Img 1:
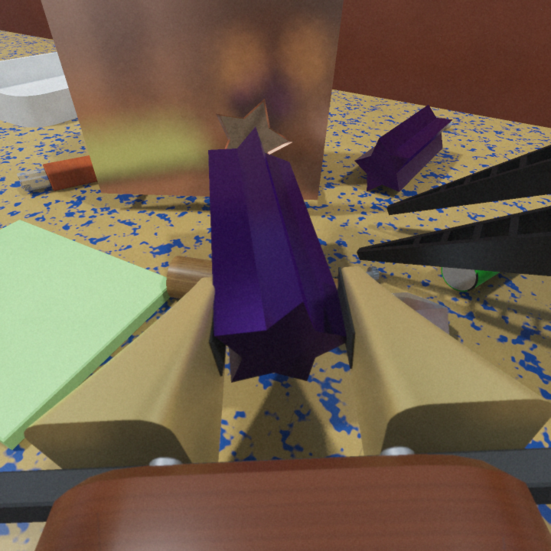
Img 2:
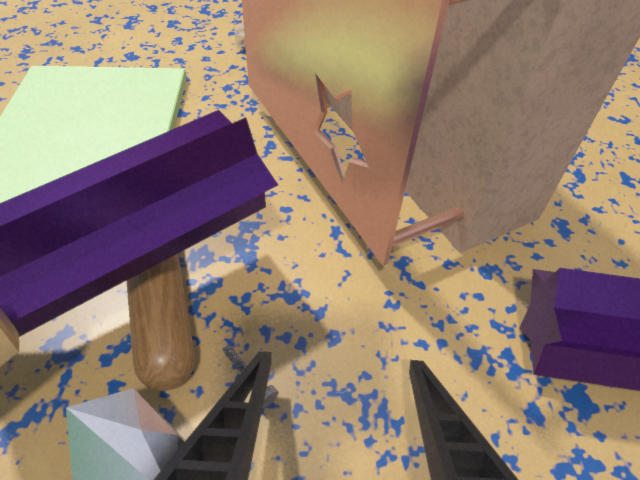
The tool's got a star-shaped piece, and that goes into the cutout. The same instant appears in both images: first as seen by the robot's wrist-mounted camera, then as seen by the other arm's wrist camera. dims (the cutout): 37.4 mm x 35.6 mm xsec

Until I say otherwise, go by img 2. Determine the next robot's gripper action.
Tilt the star-shaped piece's back end 7.9° up in the image and 4.0° away from the camera, pivoting on its leading end. Turn it 7.5° clockwise, as seen from its back end. Then slide it straight in.
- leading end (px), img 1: [247, 168]
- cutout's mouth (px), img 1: [251, 140]
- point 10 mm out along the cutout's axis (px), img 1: [250, 148]
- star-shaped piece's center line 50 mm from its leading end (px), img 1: [261, 237]
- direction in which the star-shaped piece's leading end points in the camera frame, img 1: [-0.15, -0.69, 0.70]
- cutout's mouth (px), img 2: [336, 130]
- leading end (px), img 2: [247, 157]
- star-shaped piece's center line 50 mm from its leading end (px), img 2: [102, 226]
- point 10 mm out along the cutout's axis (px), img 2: [311, 137]
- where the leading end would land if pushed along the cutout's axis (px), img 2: [336, 130]
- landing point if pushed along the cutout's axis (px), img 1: [251, 140]
